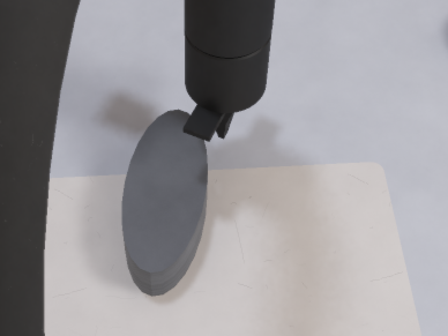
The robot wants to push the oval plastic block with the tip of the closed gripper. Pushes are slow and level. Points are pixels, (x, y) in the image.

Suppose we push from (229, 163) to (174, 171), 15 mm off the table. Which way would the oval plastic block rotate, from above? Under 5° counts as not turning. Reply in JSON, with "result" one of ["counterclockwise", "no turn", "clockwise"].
{"result": "counterclockwise"}
